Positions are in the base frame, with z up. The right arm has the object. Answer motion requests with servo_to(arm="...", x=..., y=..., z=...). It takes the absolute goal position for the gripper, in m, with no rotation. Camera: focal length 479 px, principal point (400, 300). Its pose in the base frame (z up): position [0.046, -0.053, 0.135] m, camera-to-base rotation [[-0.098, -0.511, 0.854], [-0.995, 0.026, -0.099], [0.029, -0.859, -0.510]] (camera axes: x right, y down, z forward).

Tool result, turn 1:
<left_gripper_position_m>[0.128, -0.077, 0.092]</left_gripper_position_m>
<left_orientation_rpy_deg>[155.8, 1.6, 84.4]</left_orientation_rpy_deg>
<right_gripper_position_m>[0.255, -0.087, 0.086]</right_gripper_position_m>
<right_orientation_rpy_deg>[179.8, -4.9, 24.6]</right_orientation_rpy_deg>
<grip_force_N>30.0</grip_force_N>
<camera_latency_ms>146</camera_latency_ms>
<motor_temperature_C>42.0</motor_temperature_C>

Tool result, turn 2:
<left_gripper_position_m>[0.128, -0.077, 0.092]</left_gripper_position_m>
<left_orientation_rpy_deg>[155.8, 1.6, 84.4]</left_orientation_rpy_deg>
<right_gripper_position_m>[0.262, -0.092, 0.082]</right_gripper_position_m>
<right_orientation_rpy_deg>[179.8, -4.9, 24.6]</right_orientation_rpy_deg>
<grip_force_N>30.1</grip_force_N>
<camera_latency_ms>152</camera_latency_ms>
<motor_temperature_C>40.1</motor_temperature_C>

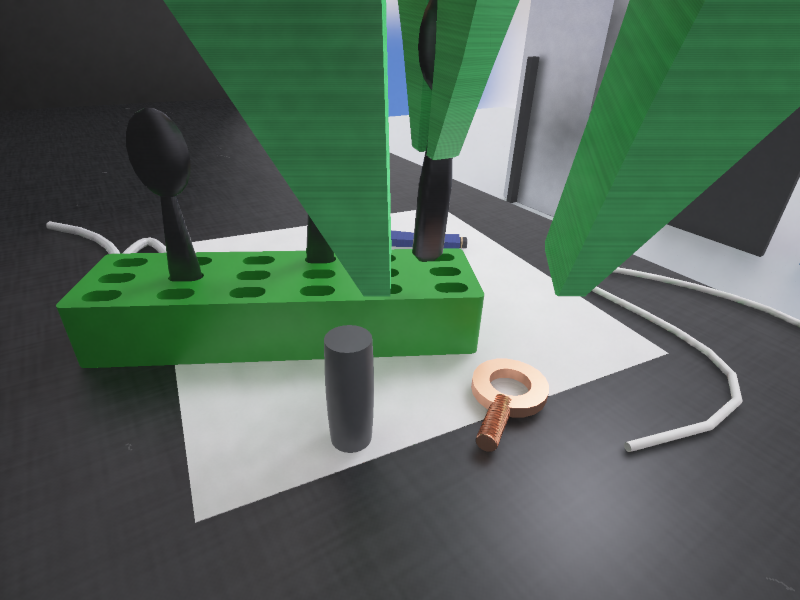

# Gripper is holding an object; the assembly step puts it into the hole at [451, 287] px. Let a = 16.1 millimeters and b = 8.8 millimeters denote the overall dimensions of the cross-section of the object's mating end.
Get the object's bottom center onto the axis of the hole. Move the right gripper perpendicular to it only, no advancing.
servo_to(arm="right", x=0.262, y=-0.106, z=0.082)

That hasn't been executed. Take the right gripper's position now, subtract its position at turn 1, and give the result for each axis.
[0.007, -0.005, -0.004]

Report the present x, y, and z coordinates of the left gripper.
[0.128, -0.077, 0.092]
